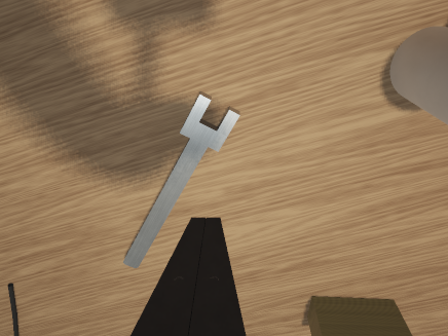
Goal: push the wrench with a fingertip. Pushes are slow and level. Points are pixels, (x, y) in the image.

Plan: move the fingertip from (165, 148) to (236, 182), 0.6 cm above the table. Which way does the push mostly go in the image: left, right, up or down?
right

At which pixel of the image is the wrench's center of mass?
(174, 185)

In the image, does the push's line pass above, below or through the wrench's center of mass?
Above it

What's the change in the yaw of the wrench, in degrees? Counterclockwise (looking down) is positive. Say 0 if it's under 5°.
-33
